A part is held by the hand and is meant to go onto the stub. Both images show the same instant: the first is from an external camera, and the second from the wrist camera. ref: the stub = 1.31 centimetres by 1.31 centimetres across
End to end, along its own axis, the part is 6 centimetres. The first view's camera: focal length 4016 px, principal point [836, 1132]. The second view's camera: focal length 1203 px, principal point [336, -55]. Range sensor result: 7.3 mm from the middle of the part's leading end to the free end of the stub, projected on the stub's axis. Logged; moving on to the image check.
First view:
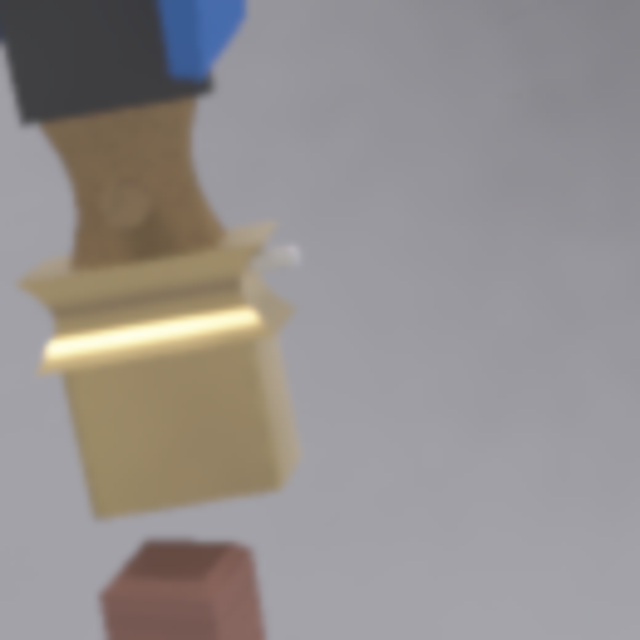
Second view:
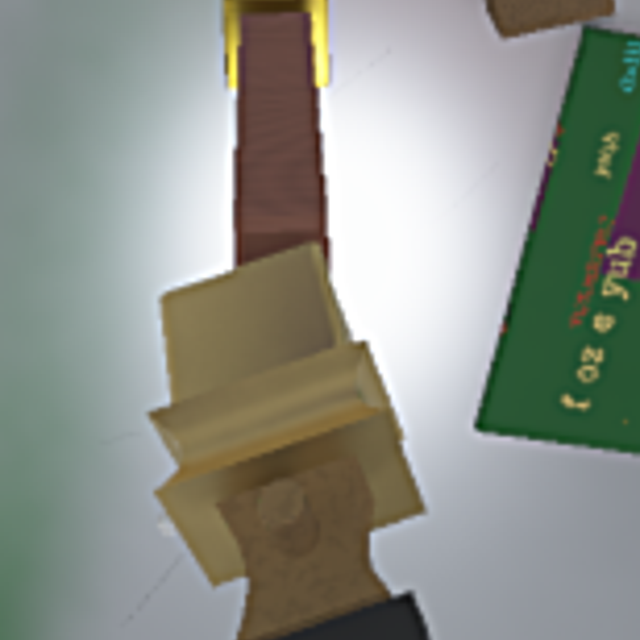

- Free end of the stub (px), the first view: [174, 559]
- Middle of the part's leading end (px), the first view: [199, 489]
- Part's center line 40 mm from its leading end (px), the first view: [120, 114]
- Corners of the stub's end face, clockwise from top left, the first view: [147, 538], [234, 541], [202, 581], [114, 577]
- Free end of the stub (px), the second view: [282, 264]
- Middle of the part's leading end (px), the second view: [259, 317]
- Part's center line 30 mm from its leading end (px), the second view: [304, 539]
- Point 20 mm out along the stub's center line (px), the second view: [285, 369]
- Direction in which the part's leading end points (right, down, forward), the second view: [-0.21, -0.53, 0.82]
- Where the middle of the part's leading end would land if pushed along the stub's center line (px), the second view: [260, 281]
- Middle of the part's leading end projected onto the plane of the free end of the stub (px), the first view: [209, 550]

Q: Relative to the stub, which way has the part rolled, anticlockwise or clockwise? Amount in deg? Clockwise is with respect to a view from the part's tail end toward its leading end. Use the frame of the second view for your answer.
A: Anticlockwise, 15°

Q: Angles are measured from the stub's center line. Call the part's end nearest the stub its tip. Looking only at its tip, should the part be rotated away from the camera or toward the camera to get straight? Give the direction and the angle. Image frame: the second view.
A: Away from the camera, 12°

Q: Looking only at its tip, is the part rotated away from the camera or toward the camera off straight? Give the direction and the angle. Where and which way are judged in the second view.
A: Toward the camera, 12°

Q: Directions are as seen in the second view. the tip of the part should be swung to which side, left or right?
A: right

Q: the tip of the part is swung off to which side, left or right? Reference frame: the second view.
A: left

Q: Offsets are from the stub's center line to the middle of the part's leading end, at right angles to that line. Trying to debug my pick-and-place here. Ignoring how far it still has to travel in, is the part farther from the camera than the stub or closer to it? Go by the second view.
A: Farther

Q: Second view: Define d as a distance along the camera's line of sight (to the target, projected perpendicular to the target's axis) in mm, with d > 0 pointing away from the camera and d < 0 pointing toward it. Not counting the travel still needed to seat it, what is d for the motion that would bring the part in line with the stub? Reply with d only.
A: -2.6

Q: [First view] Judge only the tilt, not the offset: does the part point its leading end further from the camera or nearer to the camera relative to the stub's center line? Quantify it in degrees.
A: Nearer, 14°
